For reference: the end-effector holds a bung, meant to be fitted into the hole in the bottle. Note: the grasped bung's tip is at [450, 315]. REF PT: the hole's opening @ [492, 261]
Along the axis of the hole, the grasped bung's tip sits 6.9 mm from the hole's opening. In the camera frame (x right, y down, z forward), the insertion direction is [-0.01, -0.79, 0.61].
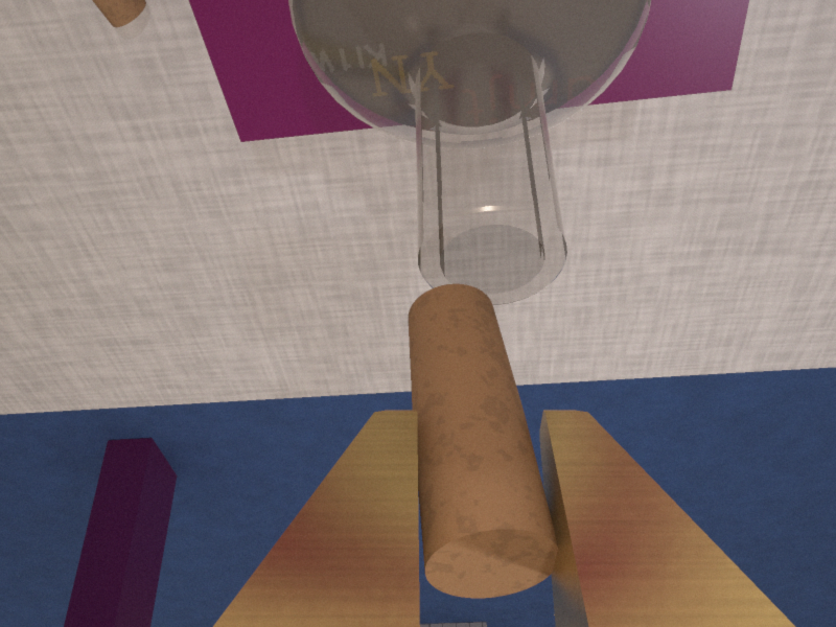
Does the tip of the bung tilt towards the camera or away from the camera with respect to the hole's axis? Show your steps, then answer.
If it were straight, the bung would be seen about 52° from end-on
It's seen about 46° from end-on
Its rear end leans 52 - 46 = 6° towards the camera, so its tip points away from the camera
Answer: Away
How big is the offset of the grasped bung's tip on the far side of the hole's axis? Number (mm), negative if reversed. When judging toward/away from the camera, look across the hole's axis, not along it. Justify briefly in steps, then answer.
Tip at [450, 315], hole at [492, 261]
Gap along the axis ≈ 6.9 mm
Pushed straight in, it lands at [449, 275]
Its miss has a component of 11.4 px away from the camera
Scale that way ≈ 4.8 px/mm
Offset = 11.4 / 4.8 = 2.4 mm
Answer: 2.4
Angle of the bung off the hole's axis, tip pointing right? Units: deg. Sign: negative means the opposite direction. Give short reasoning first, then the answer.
Tip at [450, 315]
30 mm back along its center line: [483, 511]
If it were straight, that would be at [460, 528]
The difference has a component of 24.7 px right
At about 9.14 px/mm, that's 24.7 / 9.14 = 2.7 mm
Its rear end leans asin(2.7 / 30) = 5° that way, so its tip points left
Answer: -5
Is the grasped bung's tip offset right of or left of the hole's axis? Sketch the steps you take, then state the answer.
Tip at [450, 315], hole at [492, 261]
Gap along the axis ≈ 6.9 mm
Pushed straight in, it lands at [449, 275]
Its miss has a component of 44.1 px left
Scale that way ≈ 7.37 px/mm
Offset = 44.1 / 7.37 = 6.0 mm
Answer: Left
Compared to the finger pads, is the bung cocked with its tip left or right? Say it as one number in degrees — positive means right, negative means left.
-5
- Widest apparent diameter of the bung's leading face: 86 px
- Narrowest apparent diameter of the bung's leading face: 60 px
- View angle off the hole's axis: 49°
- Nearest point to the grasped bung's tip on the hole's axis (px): [495, 301]
